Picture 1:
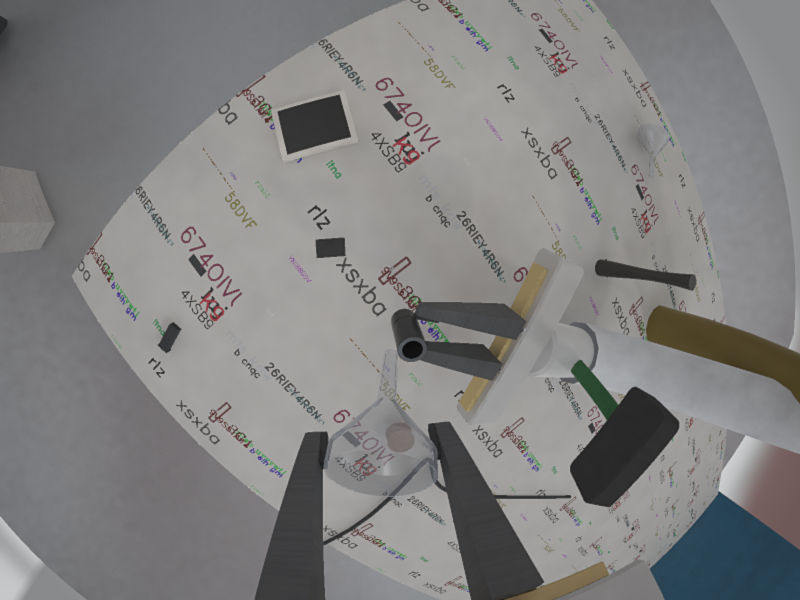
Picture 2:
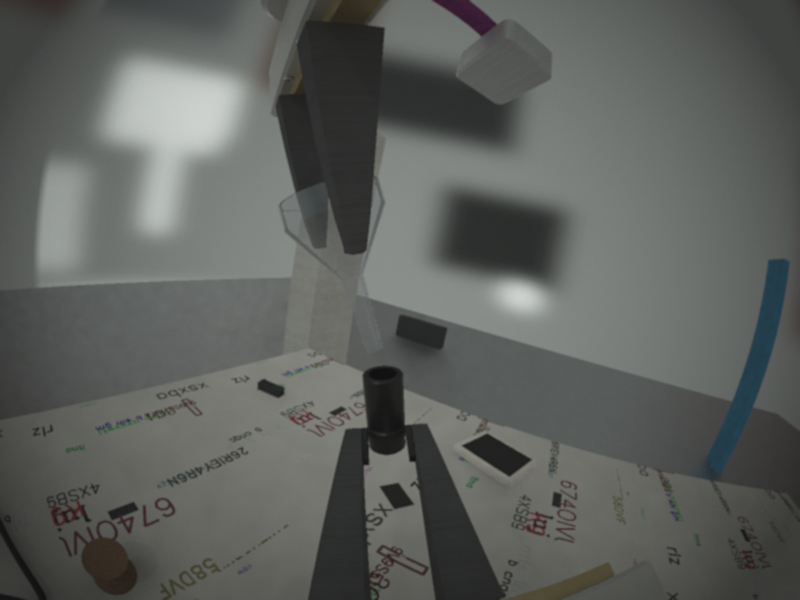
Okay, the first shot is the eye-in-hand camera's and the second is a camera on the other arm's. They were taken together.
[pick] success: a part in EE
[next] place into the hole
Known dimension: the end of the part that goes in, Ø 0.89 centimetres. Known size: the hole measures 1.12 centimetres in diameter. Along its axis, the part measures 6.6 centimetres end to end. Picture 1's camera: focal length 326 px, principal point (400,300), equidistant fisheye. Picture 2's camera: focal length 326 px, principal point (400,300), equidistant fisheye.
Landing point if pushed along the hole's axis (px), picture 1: (389,348)
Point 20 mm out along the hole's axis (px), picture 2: (379,324)
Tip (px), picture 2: (374,349)
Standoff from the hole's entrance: 6 mm
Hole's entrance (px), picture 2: (382,373)
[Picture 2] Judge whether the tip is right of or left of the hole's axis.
Left
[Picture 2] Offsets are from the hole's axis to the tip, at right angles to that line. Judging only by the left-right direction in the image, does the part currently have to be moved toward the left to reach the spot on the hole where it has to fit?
No
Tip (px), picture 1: (390,354)
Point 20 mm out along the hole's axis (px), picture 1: (419,372)
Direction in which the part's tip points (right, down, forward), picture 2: [0.27, 0.95, 0.16]
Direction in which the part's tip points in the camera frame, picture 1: [0.04, -0.56, 0.83]
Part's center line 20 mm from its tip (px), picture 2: (360,303)
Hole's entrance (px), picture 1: (412,349)
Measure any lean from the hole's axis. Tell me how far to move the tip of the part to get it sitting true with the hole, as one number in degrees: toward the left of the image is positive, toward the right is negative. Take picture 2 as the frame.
13°
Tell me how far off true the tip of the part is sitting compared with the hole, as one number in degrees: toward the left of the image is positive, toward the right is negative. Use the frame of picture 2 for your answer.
-13°
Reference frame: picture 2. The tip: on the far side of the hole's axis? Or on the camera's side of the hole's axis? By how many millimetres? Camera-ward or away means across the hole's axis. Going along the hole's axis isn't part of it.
12 mm to the far side
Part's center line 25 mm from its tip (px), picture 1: (387,392)
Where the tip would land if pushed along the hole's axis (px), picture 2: (375,362)
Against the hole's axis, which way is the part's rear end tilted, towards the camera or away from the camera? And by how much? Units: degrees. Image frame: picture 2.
5° away
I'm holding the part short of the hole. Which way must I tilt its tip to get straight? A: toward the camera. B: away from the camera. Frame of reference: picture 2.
B
